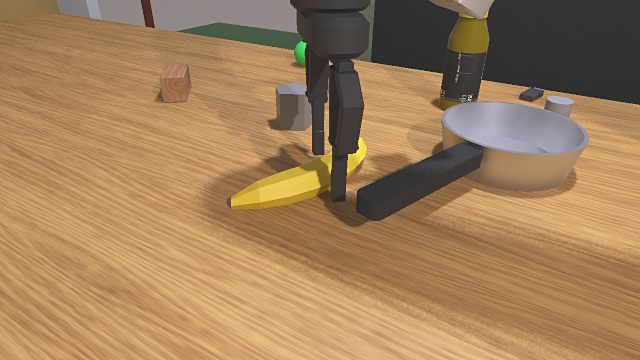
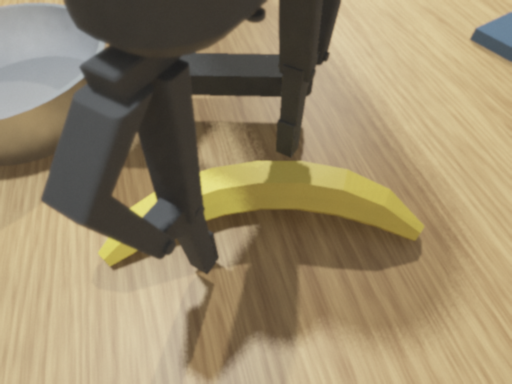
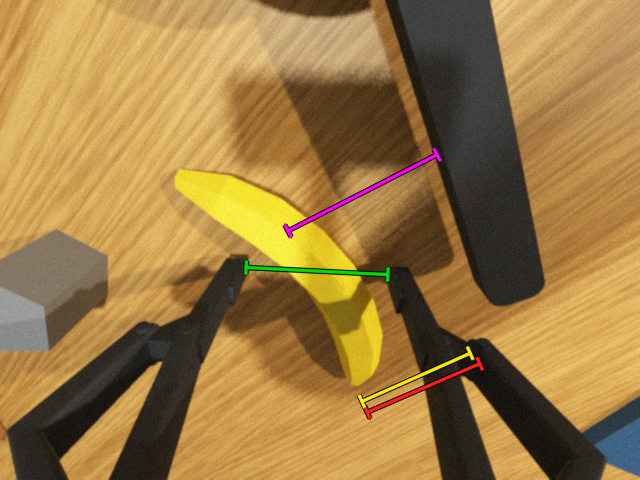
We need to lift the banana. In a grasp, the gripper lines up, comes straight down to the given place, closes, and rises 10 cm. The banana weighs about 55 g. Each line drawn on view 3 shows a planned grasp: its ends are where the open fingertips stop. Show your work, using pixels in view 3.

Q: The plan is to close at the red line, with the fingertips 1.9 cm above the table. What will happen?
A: Open fingertips: (367, 412) and (479, 363)
Way in: clear.
Between the pads: nothing. They close 2.1 cm to the side of it.
Answer: The fingers miss it, and close on air.
